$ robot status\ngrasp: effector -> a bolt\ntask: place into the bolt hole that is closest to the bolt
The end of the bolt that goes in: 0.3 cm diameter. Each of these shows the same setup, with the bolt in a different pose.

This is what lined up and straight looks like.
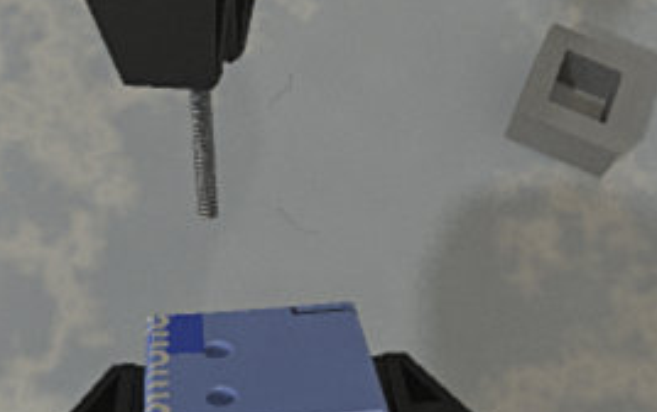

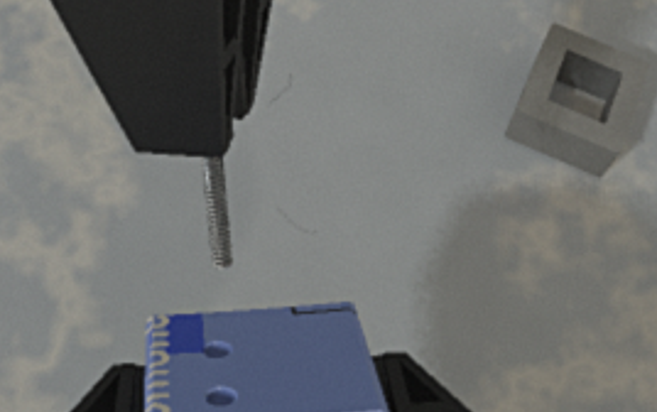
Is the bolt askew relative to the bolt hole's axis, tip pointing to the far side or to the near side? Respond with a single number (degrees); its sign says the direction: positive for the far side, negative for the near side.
5
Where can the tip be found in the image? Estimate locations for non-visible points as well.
(222, 263)

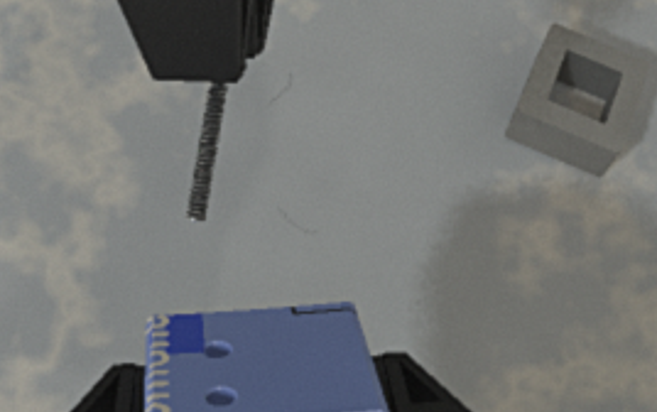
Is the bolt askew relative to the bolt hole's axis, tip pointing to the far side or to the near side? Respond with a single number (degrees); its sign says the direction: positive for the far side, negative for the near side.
-13
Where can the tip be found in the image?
(195, 219)

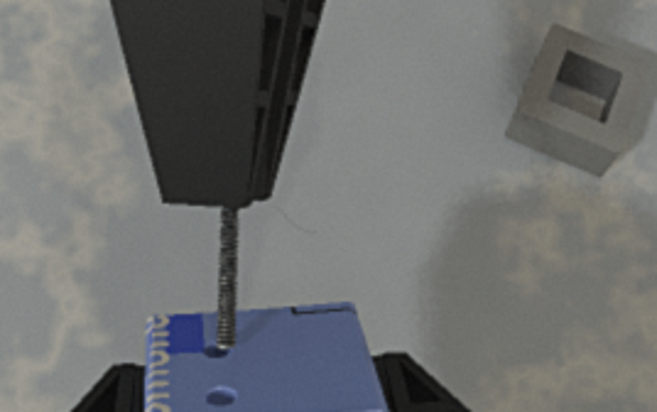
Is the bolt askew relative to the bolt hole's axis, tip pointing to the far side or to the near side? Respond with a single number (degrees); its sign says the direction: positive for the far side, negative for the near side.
-20
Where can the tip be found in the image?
(225, 346)

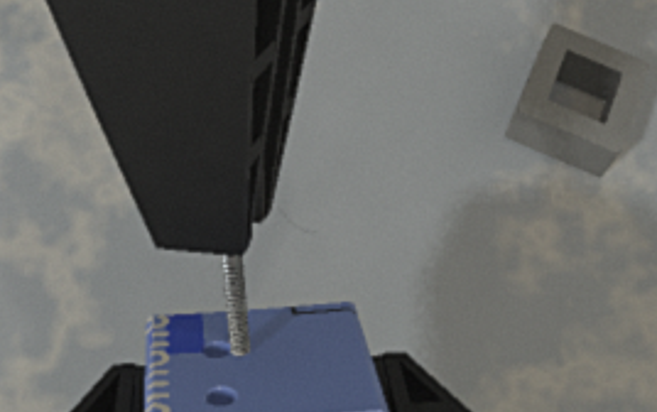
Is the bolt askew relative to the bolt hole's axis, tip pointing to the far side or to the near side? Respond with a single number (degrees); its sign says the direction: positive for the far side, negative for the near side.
6
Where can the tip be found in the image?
(240, 350)

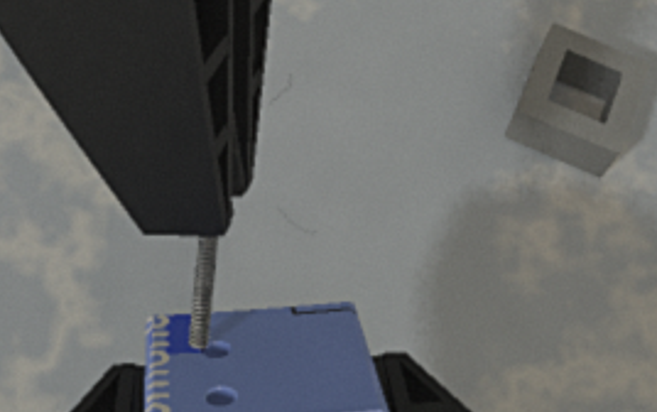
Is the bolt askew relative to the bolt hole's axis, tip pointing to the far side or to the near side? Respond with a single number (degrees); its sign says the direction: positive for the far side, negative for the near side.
-4
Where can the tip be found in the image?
(198, 344)
